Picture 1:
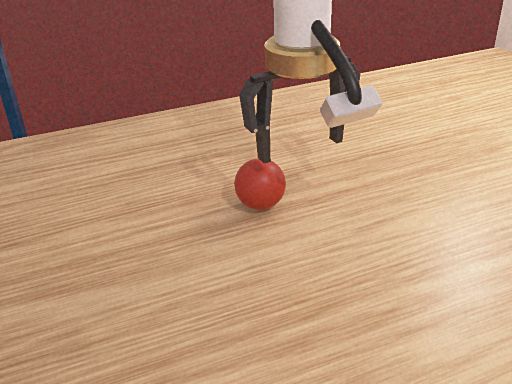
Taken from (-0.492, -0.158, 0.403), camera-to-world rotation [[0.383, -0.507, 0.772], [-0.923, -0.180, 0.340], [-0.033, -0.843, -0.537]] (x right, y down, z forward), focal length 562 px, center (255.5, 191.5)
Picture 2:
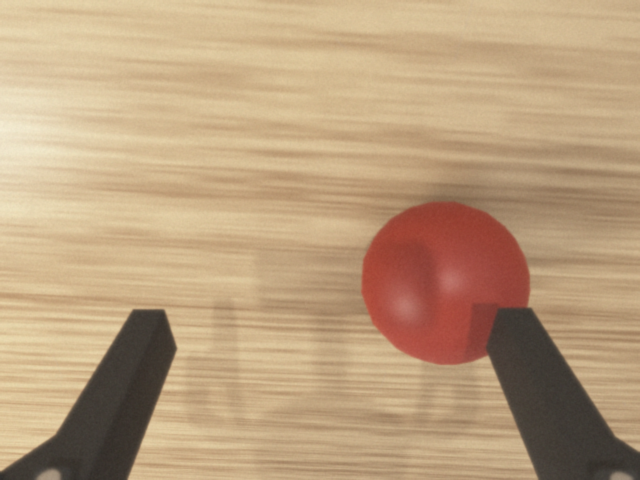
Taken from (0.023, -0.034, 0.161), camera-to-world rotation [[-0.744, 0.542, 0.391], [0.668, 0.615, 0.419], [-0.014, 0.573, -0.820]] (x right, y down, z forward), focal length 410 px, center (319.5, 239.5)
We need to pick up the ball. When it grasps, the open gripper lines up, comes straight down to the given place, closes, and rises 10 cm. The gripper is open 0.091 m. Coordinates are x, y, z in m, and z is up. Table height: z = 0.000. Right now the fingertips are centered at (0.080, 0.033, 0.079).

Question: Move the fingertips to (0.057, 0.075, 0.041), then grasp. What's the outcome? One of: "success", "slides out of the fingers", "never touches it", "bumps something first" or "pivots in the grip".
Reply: success

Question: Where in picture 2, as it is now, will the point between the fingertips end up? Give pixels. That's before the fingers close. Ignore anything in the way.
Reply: (448, 284)

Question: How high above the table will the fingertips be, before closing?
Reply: 0.041 m
